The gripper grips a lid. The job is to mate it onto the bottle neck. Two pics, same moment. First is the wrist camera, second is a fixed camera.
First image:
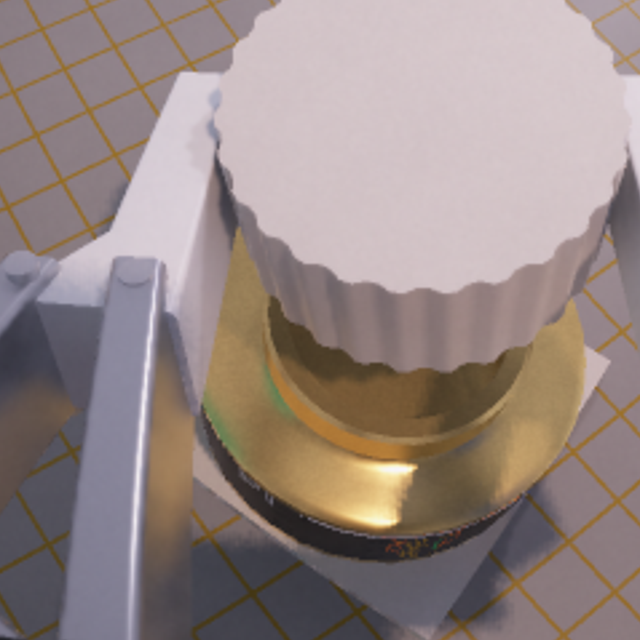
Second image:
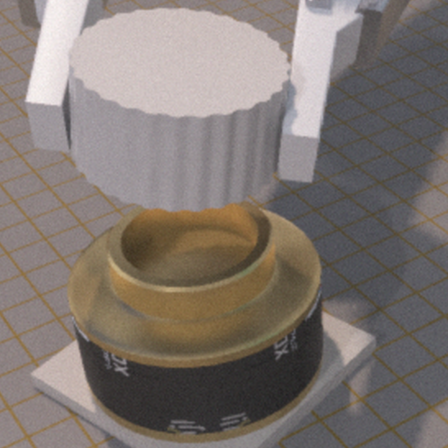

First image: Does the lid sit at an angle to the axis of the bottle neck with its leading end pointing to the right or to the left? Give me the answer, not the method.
Right

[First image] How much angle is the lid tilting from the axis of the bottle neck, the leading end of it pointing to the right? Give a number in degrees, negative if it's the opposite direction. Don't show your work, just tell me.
8
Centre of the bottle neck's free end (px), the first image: (400, 313)
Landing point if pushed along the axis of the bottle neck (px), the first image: (398, 290)
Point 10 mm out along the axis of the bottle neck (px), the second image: (186, 209)
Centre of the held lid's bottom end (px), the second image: (176, 150)

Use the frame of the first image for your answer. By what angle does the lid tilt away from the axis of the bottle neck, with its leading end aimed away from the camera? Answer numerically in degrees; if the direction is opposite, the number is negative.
2

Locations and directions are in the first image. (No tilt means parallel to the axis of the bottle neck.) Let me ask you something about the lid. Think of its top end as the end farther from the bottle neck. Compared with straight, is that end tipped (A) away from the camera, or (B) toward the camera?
B
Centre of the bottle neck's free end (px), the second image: (189, 236)

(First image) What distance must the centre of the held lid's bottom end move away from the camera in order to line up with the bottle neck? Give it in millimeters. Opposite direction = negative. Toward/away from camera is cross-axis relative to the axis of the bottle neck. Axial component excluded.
-4.6

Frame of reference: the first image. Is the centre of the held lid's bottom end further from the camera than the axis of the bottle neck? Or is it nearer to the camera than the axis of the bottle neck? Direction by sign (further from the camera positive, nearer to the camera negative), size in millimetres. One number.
4.6
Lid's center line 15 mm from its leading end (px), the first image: (422, 156)
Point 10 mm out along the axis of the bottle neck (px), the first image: (407, 291)
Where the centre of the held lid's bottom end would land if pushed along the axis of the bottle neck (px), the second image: (188, 245)
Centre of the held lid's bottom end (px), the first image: (423, 204)
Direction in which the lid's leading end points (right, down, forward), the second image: [-0.09, 0.75, 0.66]

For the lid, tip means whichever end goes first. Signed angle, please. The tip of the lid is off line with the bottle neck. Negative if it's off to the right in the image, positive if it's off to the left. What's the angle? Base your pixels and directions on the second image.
8°

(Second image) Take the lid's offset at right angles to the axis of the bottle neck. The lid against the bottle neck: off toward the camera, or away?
toward the camera

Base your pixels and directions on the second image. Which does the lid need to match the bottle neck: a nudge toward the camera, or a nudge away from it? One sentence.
It needs a nudge away from the camera.
